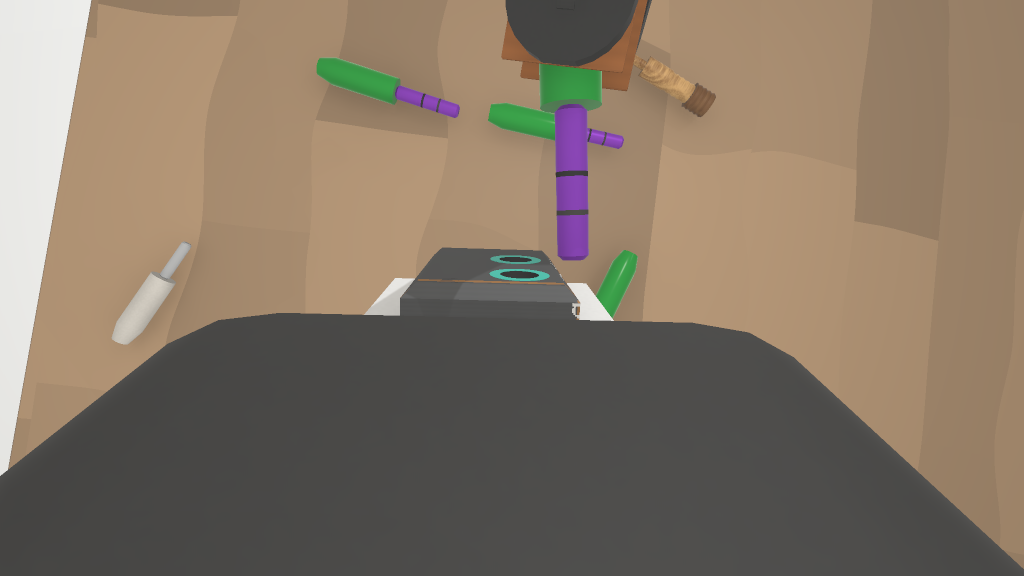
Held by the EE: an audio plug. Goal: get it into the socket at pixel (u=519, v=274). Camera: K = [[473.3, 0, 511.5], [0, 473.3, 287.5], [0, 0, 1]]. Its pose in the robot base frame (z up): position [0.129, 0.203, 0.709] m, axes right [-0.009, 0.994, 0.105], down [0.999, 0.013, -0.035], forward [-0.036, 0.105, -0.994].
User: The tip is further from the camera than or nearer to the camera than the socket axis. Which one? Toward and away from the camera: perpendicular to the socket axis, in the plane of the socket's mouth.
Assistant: Further
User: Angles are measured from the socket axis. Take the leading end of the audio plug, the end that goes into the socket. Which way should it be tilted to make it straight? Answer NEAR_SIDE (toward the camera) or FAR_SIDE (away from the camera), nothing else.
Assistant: FAR_SIDE
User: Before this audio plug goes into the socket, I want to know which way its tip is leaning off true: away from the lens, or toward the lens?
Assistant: Toward the lens
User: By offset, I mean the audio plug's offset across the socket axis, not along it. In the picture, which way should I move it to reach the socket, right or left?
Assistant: left
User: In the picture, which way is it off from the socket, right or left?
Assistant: right
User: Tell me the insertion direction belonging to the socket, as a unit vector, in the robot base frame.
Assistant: [0.97, 0.00, -0.26]
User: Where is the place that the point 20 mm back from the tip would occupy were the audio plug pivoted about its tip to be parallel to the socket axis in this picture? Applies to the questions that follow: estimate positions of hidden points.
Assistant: (579, 158)
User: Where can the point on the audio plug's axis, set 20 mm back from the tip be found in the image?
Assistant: (571, 159)
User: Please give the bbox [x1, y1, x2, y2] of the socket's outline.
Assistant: [500, 271, 539, 278]
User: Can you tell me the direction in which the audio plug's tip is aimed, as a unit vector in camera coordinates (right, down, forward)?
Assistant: [0.03, 0.99, 0.14]
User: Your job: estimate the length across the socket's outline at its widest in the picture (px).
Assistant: 39 px
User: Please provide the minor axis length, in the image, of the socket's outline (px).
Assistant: 8 px
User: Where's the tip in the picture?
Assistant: (573, 259)
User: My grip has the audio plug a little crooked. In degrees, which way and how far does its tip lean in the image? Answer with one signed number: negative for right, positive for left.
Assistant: -4°
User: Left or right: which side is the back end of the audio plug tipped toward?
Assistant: Left
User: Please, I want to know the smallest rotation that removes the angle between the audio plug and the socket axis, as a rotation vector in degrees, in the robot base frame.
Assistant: [-1, 5, -3]
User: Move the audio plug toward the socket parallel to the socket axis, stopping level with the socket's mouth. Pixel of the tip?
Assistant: (572, 263)
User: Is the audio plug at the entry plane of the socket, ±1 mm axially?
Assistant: Yes
